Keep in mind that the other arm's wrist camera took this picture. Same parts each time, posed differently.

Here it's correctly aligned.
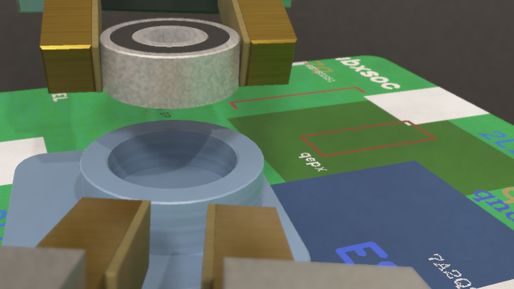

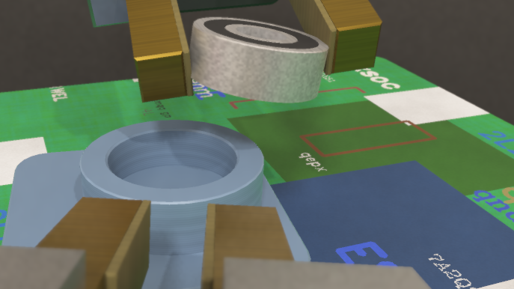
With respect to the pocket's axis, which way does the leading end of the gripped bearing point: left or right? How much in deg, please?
left, 8°
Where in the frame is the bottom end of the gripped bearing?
(252, 80)
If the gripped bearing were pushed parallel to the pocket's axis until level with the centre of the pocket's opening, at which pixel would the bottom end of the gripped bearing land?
(248, 152)
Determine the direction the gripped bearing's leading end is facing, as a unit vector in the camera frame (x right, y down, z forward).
[-0.16, 0.90, 0.41]

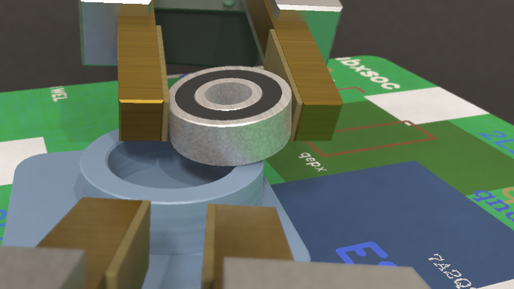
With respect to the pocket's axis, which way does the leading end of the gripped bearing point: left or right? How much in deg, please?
right, 4°
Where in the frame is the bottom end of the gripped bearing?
(230, 131)
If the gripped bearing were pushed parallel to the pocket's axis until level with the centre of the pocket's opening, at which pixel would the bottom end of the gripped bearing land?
(230, 139)
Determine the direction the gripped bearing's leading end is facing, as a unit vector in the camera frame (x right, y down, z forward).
[0.06, 0.81, 0.59]

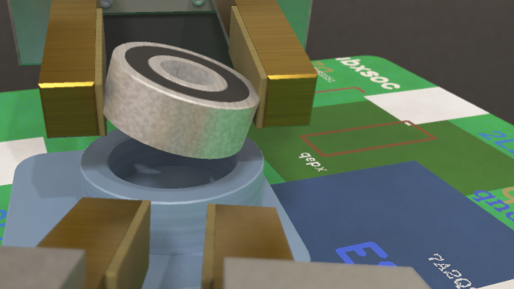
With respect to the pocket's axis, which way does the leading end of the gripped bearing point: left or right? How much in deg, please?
left, 17°
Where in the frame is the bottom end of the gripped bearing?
(173, 120)
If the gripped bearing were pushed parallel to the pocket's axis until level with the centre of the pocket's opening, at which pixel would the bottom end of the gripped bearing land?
(174, 185)
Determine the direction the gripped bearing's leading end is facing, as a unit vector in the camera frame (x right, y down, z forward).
[-0.31, 0.84, 0.45]

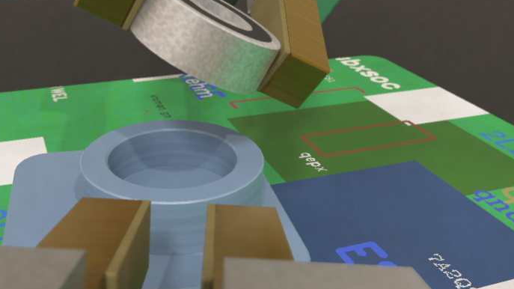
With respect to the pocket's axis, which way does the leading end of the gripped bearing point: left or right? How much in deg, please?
left, 27°
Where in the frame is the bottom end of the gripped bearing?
(194, 55)
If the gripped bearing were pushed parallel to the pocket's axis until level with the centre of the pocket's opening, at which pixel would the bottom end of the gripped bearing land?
(194, 161)
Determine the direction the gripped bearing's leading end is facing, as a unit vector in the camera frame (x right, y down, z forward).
[-0.47, 0.79, 0.39]

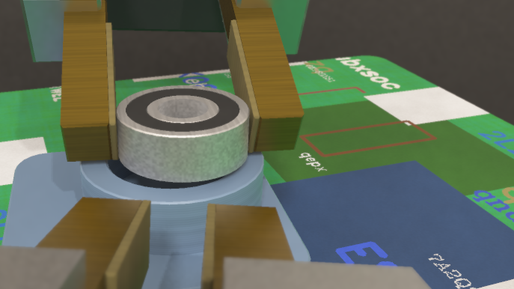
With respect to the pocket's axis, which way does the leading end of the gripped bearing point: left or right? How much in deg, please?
0°
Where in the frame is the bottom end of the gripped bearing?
(183, 150)
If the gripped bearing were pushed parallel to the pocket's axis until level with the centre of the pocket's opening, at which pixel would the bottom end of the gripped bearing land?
(183, 158)
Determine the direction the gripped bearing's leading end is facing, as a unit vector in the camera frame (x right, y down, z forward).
[-0.02, 0.87, 0.49]

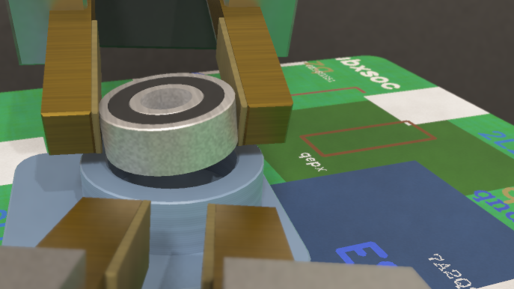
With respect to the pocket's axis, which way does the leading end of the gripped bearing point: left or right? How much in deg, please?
right, 5°
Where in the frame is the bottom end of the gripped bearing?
(171, 141)
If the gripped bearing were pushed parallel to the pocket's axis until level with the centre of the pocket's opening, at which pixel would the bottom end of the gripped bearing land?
(172, 163)
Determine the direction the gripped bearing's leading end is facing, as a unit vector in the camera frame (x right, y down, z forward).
[0.08, 0.85, 0.52]

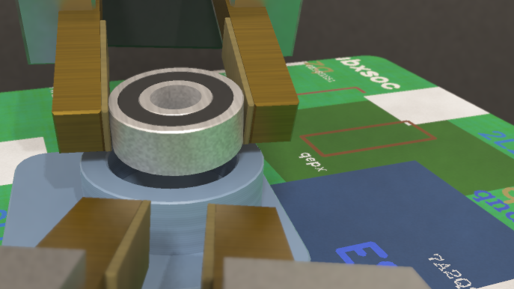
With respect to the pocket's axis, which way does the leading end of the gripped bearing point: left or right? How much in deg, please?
right, 2°
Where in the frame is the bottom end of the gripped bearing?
(178, 138)
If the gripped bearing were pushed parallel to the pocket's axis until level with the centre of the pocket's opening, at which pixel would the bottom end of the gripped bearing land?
(178, 158)
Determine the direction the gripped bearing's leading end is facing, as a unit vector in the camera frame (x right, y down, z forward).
[0.01, 0.81, 0.59]
